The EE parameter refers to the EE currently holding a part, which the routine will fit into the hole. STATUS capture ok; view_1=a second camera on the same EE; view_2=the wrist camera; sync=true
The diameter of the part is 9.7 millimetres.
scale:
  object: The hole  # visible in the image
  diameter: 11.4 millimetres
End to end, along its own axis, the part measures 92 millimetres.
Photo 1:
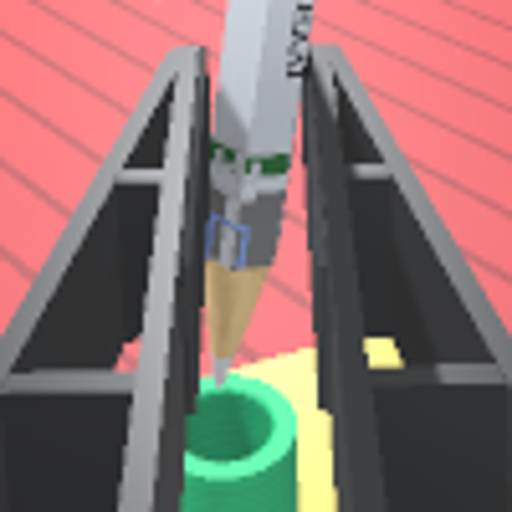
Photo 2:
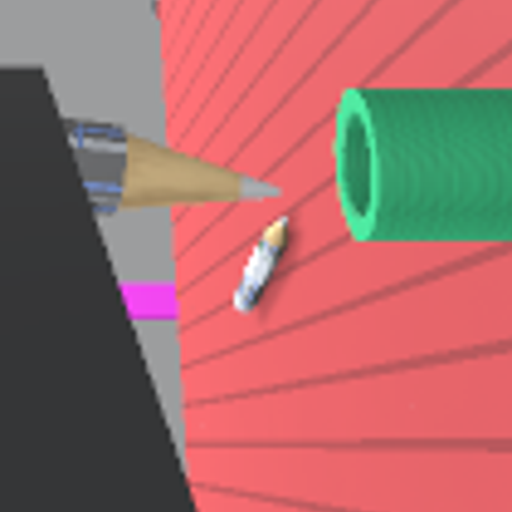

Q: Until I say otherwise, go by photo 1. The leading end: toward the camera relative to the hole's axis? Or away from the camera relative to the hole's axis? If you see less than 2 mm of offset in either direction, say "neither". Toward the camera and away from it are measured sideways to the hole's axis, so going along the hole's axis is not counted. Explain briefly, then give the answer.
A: Photo 1: leading end at (218, 384), hole at (224, 423)
Photo 2: leading end at (278, 192), hole at (355, 163)
Let g be the gap along the axis, d the offset away from photo 1's camera, and s the offset to the right in photo 1
s ≈ -0.5 mm
In photo 1 it looks 3.9 mm out along the axis: 0.76 g + 0.65 d = 3.9
In photo 2 it looks 8.4 mm out along the axis: 0.96 g + 0.24 d - 0.12 s = 8.4
Solving: g = 10.2 mm, d = -5.9 mm
So: toward

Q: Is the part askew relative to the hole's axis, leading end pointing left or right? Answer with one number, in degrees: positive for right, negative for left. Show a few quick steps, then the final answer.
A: Leading end at (218, 384)
30 mm back along its center line: (252, 146)
If it were straight, that would be at (210, 144)
The difference has a component of 41.8 px right
At about 9.53 px/mm, that's 41.8 / 9.53 = 4.4 mm
Its tail end leans asin(4.4 / 30) = 8° that way, so its leading end points left
So: -8

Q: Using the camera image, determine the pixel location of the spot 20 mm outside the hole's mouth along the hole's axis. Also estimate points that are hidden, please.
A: (219, 276)

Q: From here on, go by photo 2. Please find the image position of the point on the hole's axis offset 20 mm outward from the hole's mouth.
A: (181, 164)

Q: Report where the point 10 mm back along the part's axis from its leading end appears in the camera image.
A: (190, 180)

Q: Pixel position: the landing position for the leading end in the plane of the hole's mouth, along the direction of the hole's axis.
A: (369, 191)

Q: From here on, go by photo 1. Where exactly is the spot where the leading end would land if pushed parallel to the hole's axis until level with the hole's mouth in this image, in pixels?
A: (221, 459)

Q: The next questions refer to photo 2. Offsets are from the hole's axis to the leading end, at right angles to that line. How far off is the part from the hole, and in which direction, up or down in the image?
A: 3.0 mm down

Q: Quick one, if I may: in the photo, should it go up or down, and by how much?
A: Up, 3.0 mm
